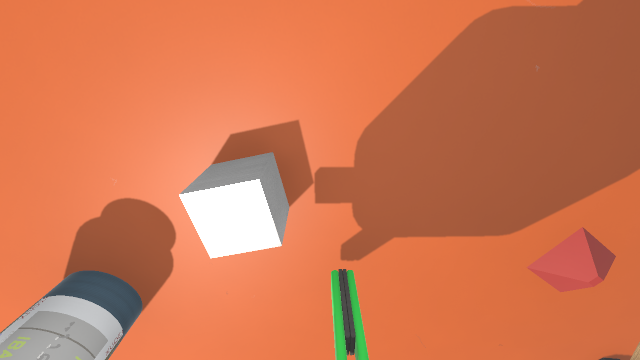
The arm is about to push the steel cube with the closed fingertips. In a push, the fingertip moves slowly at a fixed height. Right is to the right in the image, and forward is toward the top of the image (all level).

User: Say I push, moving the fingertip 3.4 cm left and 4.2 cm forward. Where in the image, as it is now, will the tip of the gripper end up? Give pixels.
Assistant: (255, 194)

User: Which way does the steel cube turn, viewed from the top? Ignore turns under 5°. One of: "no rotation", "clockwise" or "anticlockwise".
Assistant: anticlockwise
